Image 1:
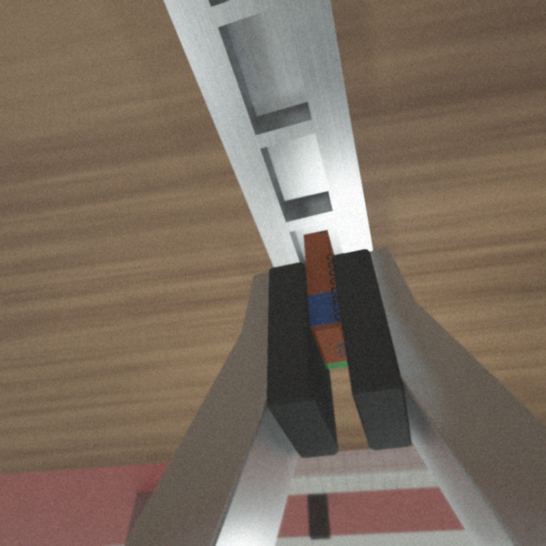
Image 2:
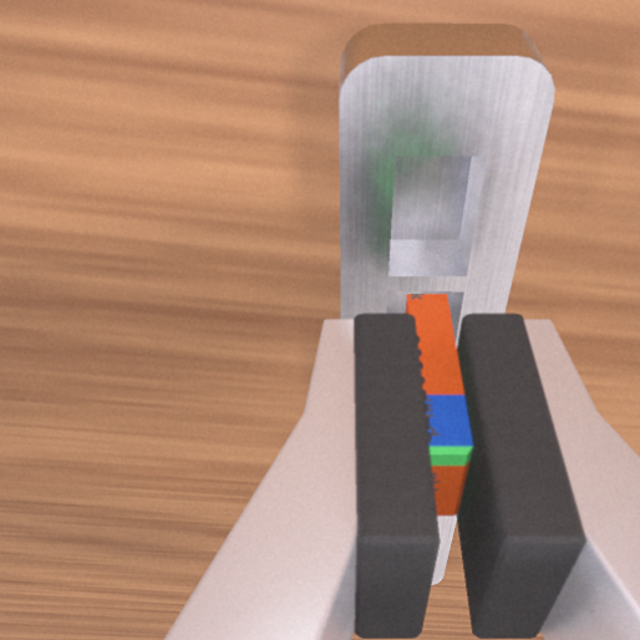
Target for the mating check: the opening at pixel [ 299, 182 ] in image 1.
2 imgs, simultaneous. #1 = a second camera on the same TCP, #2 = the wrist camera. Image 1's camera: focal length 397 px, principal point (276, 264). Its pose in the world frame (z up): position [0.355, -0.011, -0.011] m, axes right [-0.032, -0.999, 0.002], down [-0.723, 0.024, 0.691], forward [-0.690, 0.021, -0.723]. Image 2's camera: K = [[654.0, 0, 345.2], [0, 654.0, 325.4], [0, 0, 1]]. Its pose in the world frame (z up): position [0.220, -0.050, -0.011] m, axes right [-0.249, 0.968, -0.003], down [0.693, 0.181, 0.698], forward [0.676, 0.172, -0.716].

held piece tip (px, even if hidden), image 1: (321, 252)
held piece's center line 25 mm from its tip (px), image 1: (331, 333)
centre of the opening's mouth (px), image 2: (420, 337)
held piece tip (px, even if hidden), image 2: (422, 328)
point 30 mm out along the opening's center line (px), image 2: (436, 476)
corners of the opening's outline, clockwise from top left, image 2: (387, 291), (464, 291), (449, 378), (382, 378)
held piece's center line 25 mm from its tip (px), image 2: (438, 461)
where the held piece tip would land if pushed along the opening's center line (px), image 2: (416, 279)
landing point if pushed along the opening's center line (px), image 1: (318, 223)
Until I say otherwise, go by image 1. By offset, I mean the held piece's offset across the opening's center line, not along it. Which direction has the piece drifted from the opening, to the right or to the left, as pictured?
It has drifted to the right.
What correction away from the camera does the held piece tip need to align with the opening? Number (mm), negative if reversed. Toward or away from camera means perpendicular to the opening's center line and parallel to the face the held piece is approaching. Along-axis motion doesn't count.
-13.9
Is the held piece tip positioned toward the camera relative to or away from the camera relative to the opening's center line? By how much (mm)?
away, 13.9 mm
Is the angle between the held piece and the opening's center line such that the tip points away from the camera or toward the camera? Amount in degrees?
0 deg
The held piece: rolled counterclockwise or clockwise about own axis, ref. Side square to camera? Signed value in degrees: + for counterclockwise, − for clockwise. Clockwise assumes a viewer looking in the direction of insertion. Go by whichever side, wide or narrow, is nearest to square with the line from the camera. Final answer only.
+7
